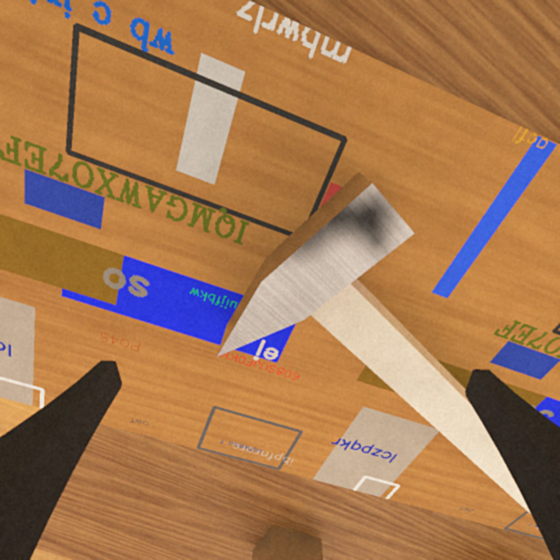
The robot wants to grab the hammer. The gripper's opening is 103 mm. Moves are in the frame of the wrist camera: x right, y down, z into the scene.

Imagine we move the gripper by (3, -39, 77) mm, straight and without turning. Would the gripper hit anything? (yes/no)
yes

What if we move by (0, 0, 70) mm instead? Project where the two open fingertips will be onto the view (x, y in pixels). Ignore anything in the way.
(186, 333) and (387, 337)

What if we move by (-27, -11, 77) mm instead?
(140, 310) and (333, 314)
